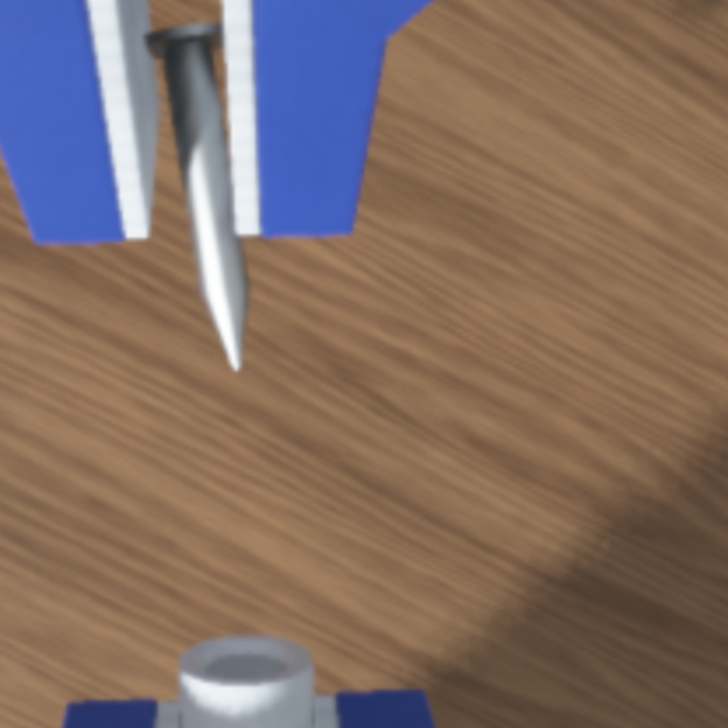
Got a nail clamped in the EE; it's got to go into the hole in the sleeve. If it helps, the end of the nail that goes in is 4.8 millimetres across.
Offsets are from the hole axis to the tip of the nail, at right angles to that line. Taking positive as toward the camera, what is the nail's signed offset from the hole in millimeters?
-2 mm
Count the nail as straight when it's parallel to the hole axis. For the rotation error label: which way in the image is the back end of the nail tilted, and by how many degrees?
Left, 7°
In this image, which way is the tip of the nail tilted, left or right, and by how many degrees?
Right, 7 degrees
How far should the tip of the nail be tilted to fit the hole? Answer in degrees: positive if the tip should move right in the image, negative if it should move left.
-7°
